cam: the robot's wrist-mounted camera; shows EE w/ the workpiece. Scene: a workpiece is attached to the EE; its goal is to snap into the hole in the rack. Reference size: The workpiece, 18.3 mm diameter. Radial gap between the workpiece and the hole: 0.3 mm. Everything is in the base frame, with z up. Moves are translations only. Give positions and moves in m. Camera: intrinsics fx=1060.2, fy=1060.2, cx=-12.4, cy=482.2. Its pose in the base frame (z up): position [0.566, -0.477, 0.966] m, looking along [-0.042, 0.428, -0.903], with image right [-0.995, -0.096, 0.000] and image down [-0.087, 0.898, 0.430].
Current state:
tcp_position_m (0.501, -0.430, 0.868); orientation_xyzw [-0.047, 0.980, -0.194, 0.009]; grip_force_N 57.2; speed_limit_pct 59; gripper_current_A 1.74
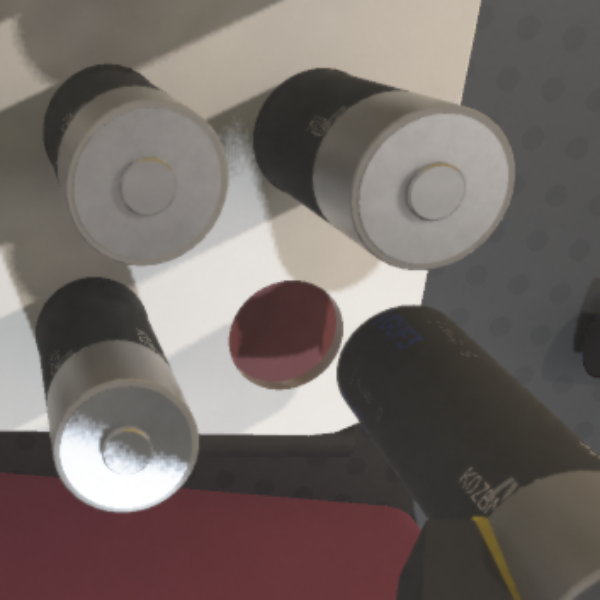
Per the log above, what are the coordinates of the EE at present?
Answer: (0.501, -0.430, 0.868)
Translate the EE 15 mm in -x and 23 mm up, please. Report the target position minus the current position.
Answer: (-0.015, 0.000, 0.023)
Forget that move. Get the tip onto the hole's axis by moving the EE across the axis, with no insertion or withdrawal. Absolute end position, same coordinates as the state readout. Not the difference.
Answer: (0.511, -0.426, 0.868)
